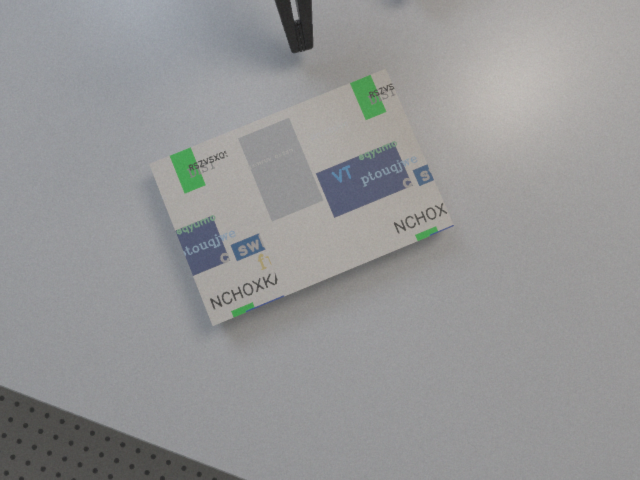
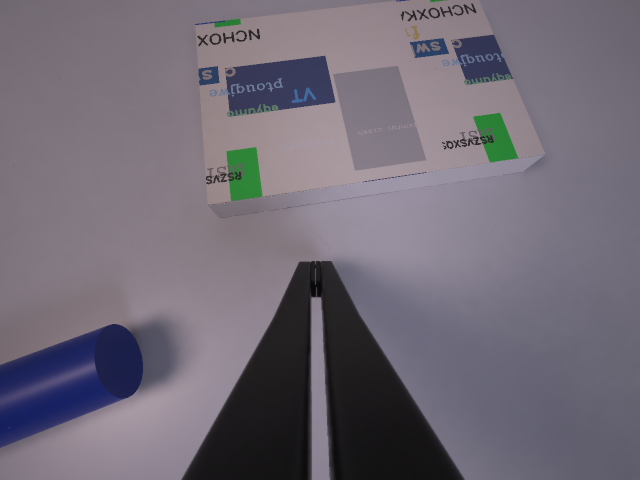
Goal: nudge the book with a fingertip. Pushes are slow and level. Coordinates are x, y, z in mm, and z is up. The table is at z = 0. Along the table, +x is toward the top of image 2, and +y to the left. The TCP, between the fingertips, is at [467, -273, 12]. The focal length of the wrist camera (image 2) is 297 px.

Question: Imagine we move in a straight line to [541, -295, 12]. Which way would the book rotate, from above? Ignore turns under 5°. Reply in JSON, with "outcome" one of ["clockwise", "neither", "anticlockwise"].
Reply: {"outcome": "neither"}

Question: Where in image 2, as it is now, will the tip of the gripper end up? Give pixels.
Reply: [354, 142]

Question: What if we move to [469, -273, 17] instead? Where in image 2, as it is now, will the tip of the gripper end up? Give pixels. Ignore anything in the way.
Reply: [315, 263]

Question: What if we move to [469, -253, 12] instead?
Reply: [277, 265]

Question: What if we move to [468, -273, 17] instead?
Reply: [315, 265]
